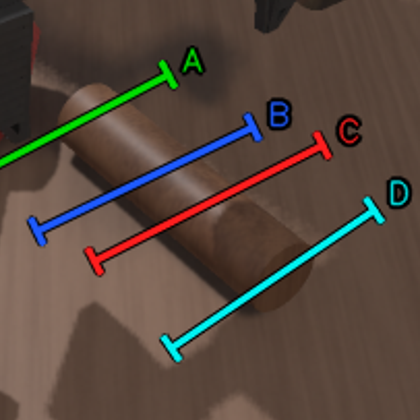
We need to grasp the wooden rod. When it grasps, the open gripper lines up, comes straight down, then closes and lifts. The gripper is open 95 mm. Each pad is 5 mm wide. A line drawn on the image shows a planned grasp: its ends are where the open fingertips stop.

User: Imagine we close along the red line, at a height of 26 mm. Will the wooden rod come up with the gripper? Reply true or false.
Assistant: false
